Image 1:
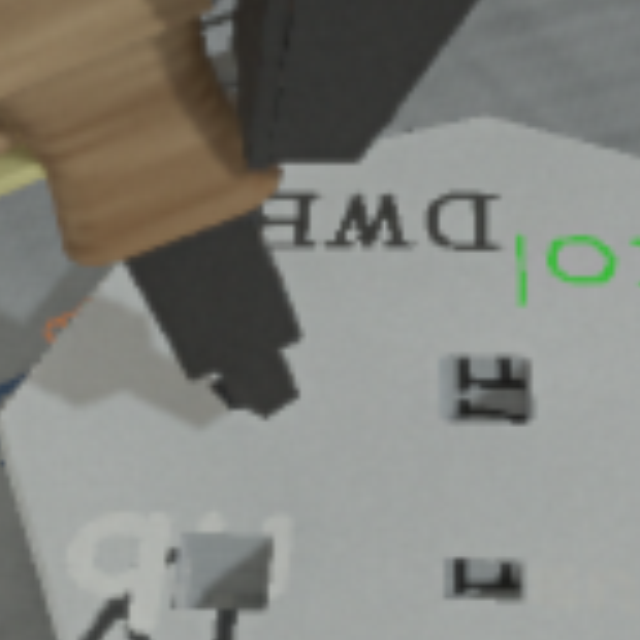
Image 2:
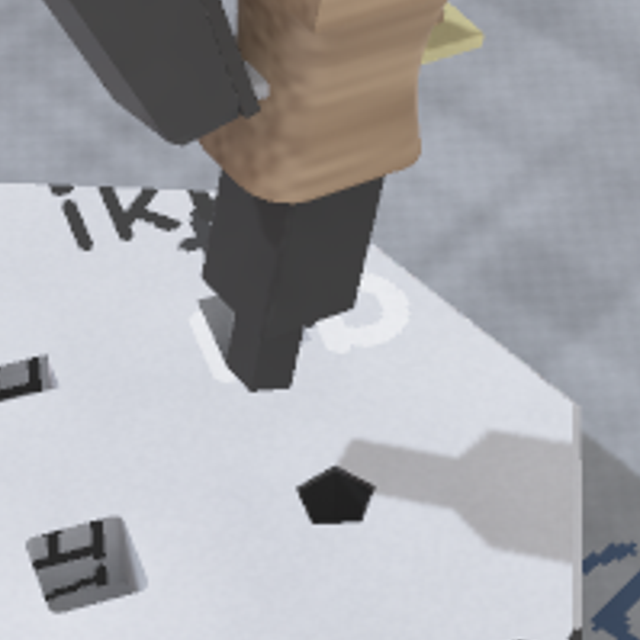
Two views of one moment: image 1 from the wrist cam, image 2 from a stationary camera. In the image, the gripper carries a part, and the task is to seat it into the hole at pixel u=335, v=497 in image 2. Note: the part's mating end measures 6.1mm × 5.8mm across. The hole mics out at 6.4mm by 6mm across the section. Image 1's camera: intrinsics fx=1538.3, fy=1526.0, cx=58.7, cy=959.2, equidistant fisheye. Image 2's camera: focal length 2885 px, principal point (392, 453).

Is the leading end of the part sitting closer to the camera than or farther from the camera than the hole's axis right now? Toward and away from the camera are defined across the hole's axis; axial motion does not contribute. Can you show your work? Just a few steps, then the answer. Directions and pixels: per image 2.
Image 2: tip at (261, 371), hole at (335, 497)
Image 1: tip at (268, 393), hole at (246, 384)
Let g be the gap along the axis, d the offset away from image 2's camera, and s the offset to the right in image 2
s ≈ -6.4 mm
In image 2 it looks 10.9 mm out along the axis: 0.64 g + 0.76 d + 0.02 s = 10.9
In image 1 it looks -1.1 mm out along the axis: 0.7 g - 0.62 d + 0.37 s = -1.1
Solving: g = 8.4 mm, d = 7.4 mm
=> Farther

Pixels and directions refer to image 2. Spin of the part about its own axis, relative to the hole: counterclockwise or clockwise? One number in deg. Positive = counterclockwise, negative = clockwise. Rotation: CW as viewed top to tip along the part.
17

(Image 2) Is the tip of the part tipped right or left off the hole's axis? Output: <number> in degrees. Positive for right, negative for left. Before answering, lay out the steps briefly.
Tip at (261, 371)
30 mm back along its center line: (319, 92)
If it were straight, that would be at (255, 113)
The difference has a component of 64.4 px right
At about 12.62 px/mm, that's 64.4 / 12.62 = 5.1 mm
Its top leans asin(5.1 / 30) = 10° that way, so its tip points left
=> -10

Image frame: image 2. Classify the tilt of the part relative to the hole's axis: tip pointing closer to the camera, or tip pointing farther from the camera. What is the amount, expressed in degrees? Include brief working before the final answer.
If it were straight, the part would be seen about 43° from end-on
It's seen about 49° from end-on
Its top leans 49 - 43 = 6° farther from the camera, so its tip points closer to the camera
=> Closer, 6°
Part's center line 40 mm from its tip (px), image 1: (88, 42)
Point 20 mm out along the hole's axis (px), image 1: (217, 229)
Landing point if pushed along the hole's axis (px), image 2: (262, 434)
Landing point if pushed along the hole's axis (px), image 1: (278, 454)
